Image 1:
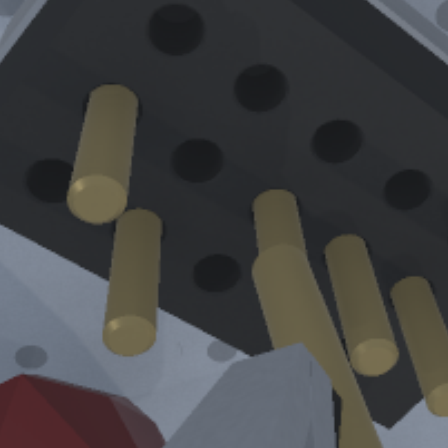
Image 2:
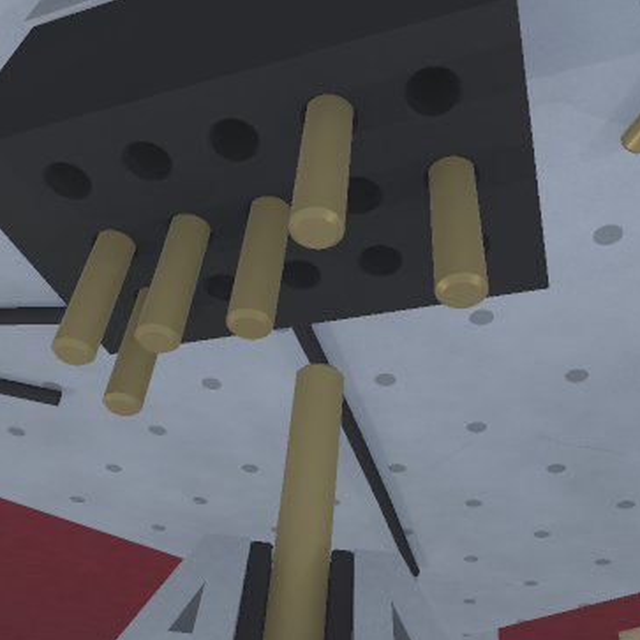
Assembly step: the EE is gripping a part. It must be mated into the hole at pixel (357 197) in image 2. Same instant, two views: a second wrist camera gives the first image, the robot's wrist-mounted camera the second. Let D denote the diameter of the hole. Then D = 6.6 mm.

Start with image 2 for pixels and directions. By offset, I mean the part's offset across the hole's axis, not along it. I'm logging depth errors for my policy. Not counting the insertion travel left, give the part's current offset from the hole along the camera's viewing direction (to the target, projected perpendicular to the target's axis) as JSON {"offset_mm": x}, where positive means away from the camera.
{"offset_mm": 7.7}
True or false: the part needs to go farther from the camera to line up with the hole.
False
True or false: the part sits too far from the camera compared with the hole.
True
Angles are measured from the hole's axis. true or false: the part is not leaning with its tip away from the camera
true
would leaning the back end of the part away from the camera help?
no
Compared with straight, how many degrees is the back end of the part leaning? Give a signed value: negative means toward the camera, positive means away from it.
+6.4°
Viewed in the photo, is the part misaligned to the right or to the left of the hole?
Left
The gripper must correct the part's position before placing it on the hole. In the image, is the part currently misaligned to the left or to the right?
To the left
